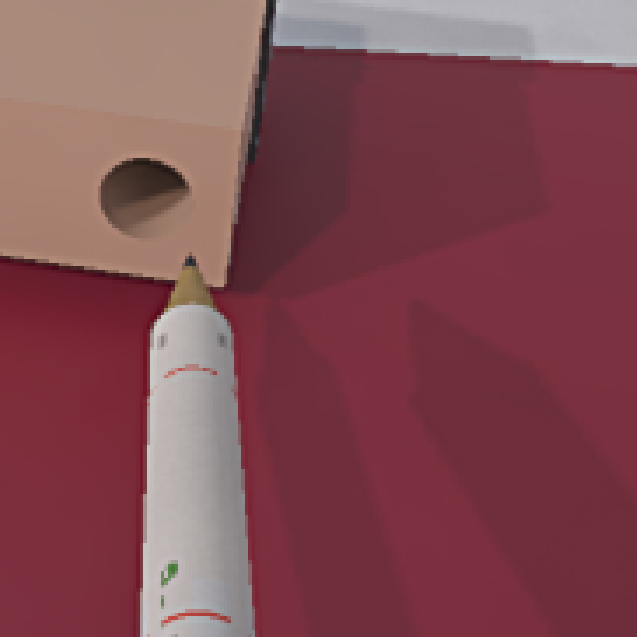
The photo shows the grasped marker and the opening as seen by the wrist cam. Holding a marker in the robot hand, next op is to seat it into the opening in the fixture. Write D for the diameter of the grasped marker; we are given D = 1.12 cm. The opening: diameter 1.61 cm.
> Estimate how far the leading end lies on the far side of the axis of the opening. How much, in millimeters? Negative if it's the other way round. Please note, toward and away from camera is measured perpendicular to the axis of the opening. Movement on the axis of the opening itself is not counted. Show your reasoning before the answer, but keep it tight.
Leading end at (190, 257), opening at (146, 199)
Gap along the axis ≈ 17.6 mm
Pushed straight in, it lands at (203, 198)
Its miss has a component of 14.9 px toward the camera
Scale that way ≈ 5.09 px/mm
Offset = 14.9 / 5.09 = 2.9 mm
=> -2.9

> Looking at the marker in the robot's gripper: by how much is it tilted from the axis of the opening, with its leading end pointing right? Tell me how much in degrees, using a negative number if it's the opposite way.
-6

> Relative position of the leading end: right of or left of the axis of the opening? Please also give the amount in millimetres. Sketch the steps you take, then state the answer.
Leading end at (190, 257), opening at (146, 199)
Gap along the axis ≈ 17.6 mm
Pushed straight in, it lands at (203, 198)
Its miss has a component of 55.2 px right
Scale that way ≈ 5.97 px/mm
Offset = 55.2 / 5.97 = 9.2 mm
=> 9.2 mm right

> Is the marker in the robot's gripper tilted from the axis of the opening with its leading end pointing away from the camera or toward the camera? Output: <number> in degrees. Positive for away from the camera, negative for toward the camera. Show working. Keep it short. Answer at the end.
Leading end at (190, 257)
50 mm back along its center line: (194, 442)
If it were straight, that would be at (141, 484)
The difference has a component of 49.2 px toward the camera
At about 6.34 px/mm, that's 49.2 / 6.34 = 7.8 mm
Its rear end leans asin(7.8 / 50) = 9° that way, so its leading end points away from the camera
=> +9

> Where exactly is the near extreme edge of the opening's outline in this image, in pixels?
(155, 159)

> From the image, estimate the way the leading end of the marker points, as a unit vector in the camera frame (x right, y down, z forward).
[0.02, -0.28, 0.96]
